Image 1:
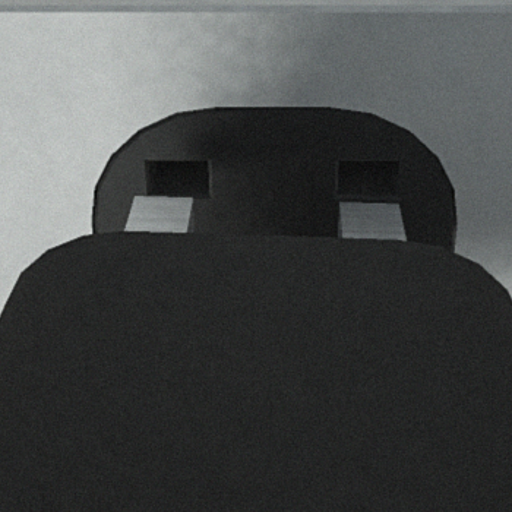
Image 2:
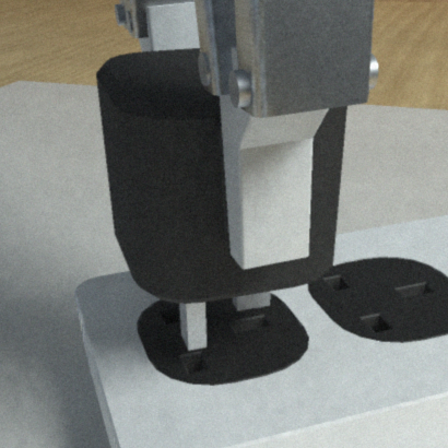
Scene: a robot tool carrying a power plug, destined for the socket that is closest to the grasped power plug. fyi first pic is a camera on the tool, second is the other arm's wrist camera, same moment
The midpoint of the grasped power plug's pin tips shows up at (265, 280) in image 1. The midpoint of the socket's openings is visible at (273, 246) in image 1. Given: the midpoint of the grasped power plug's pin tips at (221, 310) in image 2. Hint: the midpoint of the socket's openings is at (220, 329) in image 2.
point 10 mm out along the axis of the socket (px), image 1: (274, 308)
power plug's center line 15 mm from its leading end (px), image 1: (260, 396)
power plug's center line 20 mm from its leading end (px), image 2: (219, 232)
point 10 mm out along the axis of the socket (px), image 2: (218, 292)
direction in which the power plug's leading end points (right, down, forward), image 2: [0.00, 0.81, 0.58]
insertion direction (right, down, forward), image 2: [0.03, 0.82, 0.57]
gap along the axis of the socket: 5.7 mm
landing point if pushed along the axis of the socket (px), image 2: (222, 331)
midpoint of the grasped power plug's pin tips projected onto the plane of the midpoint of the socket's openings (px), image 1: (265, 246)
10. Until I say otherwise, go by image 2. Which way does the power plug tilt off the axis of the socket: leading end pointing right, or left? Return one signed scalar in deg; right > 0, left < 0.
-2
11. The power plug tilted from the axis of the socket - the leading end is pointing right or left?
left
